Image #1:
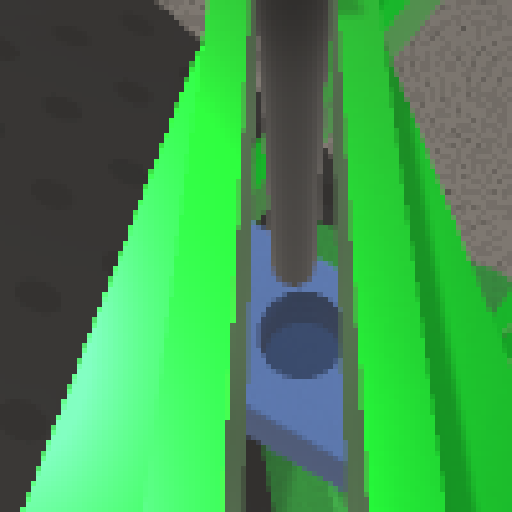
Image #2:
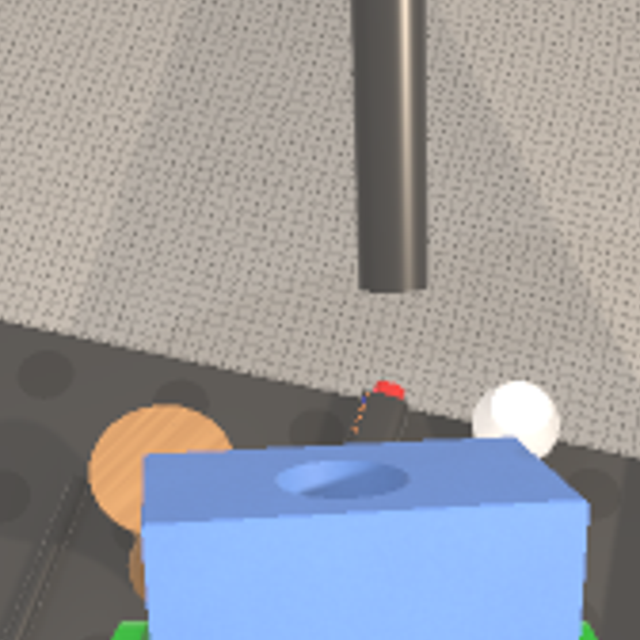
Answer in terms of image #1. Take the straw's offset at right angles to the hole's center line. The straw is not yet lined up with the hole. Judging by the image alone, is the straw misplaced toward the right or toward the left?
Toward the left
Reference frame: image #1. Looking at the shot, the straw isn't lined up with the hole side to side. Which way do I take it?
Right
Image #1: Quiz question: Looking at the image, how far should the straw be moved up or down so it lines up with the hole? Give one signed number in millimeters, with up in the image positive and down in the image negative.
-7.7 mm
